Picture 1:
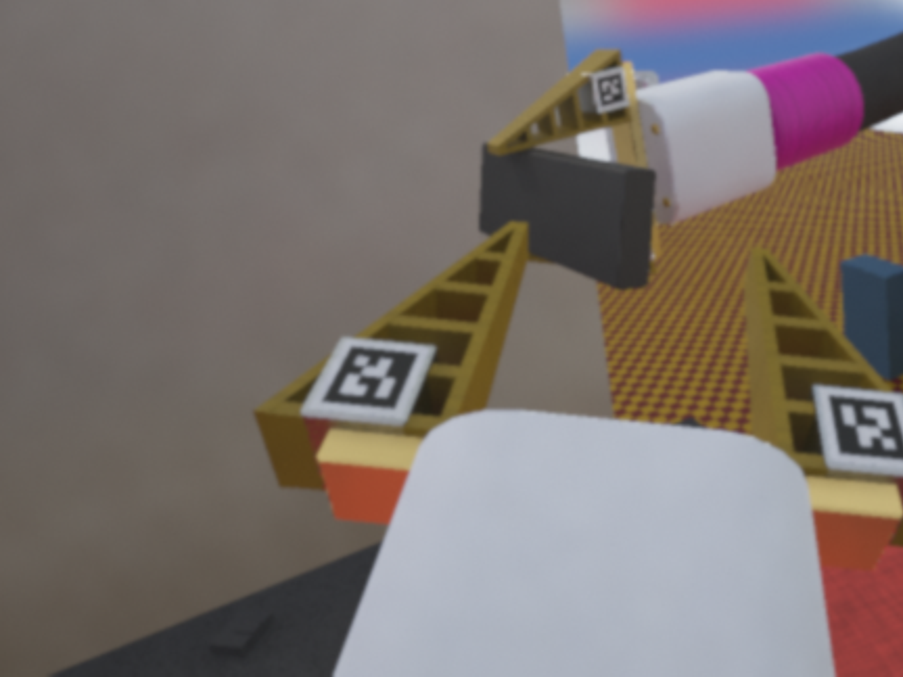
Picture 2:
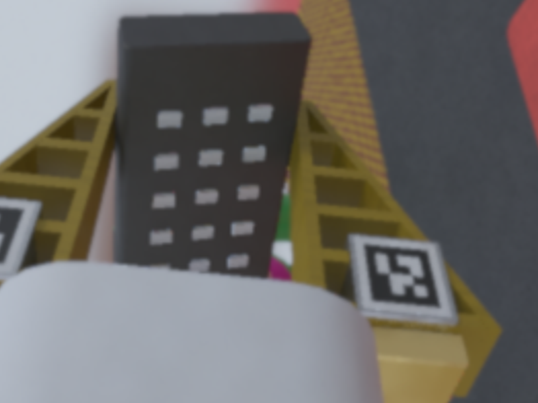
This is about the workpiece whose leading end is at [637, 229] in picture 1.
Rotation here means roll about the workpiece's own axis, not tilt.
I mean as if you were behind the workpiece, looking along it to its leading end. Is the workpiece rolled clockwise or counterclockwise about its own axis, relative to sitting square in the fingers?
Counterclockwise
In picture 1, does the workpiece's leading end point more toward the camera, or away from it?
Toward
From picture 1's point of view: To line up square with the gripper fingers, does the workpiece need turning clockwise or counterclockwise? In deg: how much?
Counterclockwise, 16 degrees
